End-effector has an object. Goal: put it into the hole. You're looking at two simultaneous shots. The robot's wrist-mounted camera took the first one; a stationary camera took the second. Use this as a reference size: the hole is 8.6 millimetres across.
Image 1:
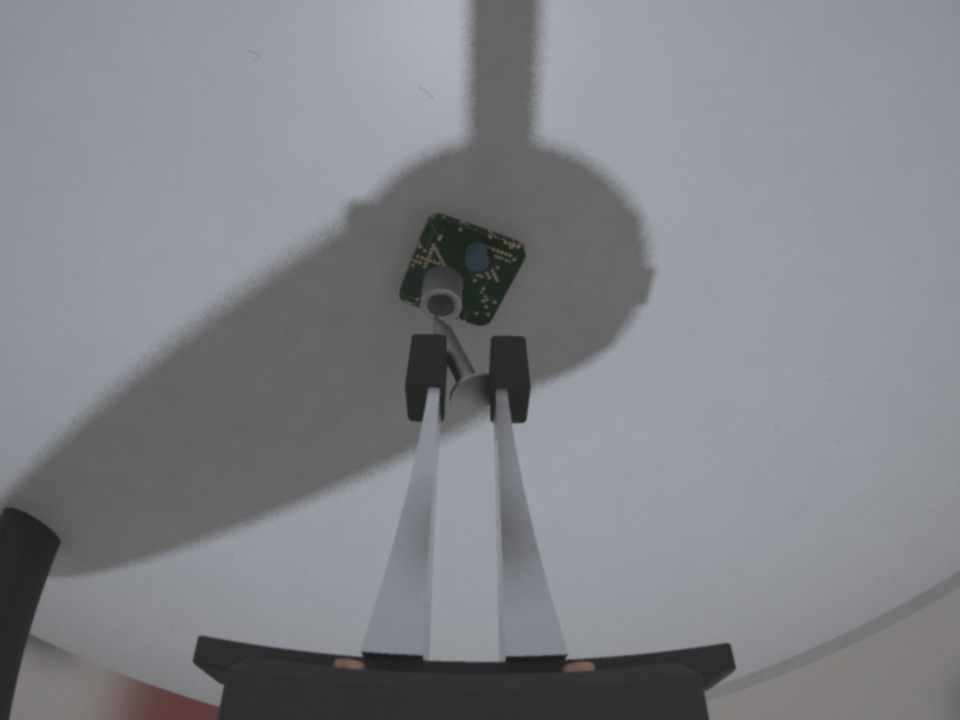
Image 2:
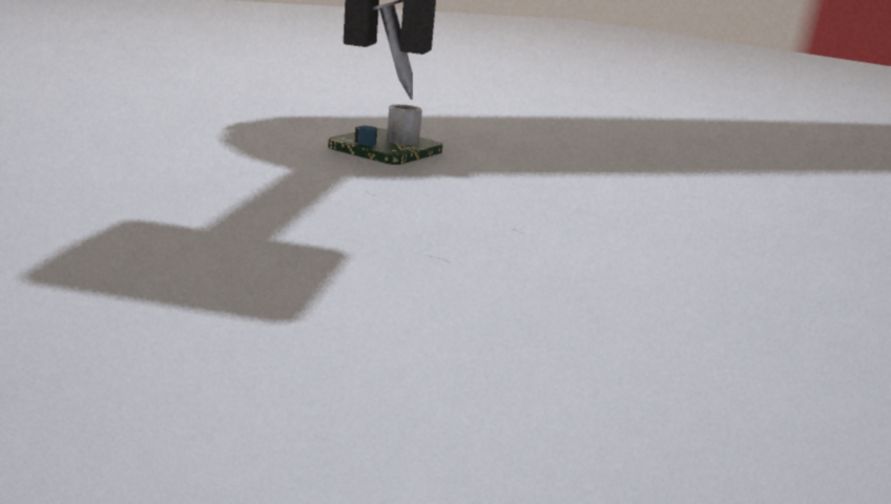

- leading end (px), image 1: [434, 316]
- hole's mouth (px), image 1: [440, 306]
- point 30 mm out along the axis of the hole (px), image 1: [434, 375]
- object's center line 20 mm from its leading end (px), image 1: [455, 357]
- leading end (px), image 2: [411, 99]
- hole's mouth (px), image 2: [405, 107]
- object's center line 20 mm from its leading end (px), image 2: [397, 46]
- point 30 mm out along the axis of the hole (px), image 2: [412, 24]
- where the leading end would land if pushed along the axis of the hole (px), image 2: [411, 107]
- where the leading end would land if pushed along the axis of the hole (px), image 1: [435, 310]
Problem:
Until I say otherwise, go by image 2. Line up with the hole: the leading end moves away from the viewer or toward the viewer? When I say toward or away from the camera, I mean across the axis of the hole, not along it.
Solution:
toward
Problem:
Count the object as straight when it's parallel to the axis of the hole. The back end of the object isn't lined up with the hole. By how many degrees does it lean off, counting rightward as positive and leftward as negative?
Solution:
-20°
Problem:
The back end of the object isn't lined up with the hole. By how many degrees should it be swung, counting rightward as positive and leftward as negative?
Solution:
+20°
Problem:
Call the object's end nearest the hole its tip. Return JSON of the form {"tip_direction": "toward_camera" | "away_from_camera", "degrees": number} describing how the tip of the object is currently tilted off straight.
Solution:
{"tip_direction": "toward_camera", "degrees": 2}
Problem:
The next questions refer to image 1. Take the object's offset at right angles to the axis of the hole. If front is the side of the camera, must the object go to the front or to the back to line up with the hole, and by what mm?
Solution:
To the front, 1.8 mm.
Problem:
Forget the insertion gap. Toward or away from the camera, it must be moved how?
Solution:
Toward the camera
